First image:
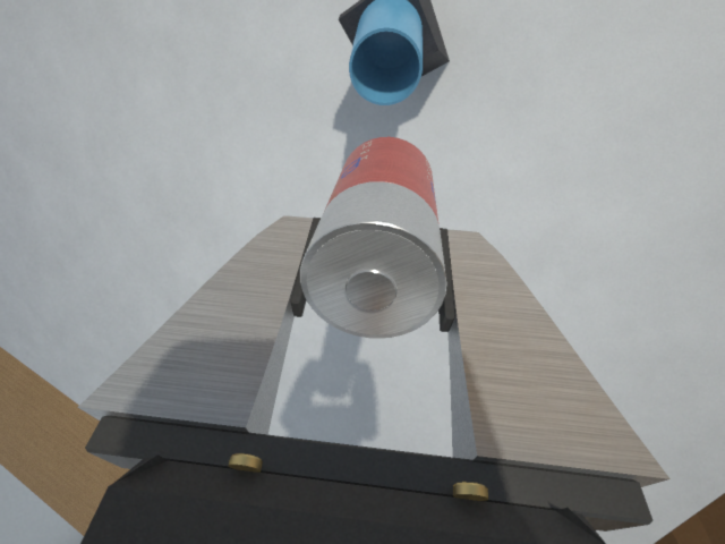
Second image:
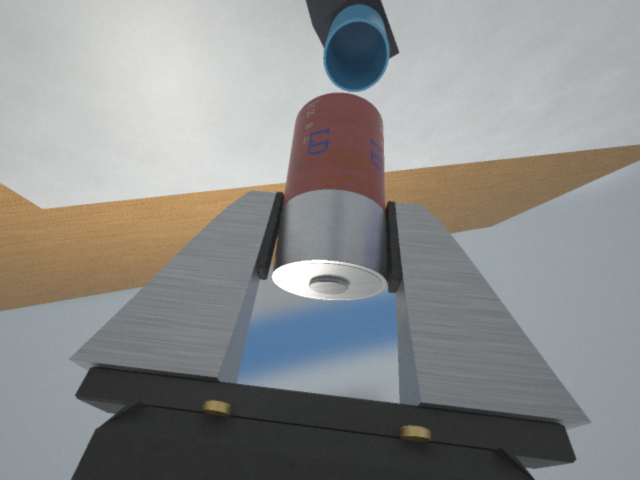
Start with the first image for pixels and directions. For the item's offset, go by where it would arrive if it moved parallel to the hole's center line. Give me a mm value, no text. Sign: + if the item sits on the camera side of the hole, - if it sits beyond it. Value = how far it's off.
1.5
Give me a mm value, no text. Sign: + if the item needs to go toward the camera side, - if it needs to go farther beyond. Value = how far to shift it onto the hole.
-1.5
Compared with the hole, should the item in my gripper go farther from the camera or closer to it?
It should go farther from the camera.
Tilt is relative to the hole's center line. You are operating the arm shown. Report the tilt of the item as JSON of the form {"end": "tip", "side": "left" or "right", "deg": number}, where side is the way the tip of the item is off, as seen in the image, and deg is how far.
{"end": "tip", "side": "right", "deg": 2}
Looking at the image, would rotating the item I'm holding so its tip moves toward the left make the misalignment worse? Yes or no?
No
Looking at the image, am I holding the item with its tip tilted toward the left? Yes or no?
No
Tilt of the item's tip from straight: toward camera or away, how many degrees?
Away, 18°
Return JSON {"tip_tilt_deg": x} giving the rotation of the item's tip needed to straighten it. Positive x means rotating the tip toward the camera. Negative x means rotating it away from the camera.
{"tip_tilt_deg": 18}
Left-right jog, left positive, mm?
5.3 mm
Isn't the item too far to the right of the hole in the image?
Yes
